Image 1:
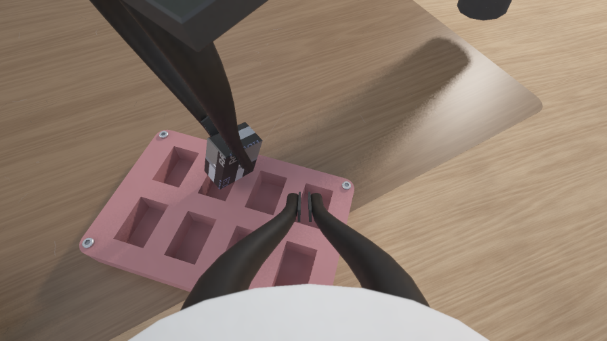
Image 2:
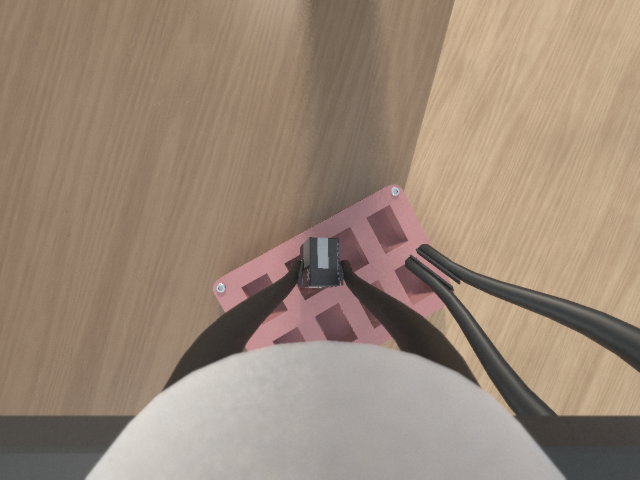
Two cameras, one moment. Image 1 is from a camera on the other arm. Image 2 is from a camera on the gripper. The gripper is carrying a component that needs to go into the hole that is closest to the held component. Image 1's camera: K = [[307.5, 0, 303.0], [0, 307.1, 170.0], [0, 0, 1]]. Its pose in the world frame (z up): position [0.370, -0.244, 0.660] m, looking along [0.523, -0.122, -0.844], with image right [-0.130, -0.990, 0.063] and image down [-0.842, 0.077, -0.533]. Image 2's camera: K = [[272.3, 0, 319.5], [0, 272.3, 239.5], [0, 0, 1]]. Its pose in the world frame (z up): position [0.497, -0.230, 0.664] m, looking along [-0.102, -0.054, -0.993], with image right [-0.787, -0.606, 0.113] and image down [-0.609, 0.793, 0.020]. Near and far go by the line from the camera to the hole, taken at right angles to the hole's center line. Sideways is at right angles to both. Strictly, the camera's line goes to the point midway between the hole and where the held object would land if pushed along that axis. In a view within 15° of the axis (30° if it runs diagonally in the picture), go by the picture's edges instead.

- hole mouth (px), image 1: [220, 178]
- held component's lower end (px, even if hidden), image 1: [229, 171]
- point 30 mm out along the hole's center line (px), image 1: [211, 150]
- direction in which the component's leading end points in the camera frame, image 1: [-0.30, 0.56, 0.77]
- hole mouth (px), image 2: [307, 275]
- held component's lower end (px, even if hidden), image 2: [312, 267]
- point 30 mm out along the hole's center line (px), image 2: [310, 283]
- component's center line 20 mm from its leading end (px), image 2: [319, 264]
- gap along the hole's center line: 6 mm
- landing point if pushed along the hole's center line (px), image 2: [311, 266]
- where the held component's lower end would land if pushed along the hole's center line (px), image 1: [230, 176]
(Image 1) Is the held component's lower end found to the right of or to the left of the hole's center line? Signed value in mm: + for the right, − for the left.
6
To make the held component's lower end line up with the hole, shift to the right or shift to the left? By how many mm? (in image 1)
6 mm left
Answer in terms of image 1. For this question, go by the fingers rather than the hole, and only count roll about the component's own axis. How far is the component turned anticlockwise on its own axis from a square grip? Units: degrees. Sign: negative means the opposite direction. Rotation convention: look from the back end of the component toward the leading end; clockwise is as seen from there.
1
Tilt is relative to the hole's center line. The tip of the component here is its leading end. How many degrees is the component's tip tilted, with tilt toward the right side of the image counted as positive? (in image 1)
-14°
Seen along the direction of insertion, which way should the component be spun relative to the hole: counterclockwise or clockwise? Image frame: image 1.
It should be spun counterclockwise.
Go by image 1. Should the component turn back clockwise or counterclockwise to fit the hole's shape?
counterclockwise
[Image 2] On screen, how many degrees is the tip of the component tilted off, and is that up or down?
12°, down
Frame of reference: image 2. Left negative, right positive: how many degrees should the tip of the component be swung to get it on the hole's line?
7°
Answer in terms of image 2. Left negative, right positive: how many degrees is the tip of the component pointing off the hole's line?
-7°
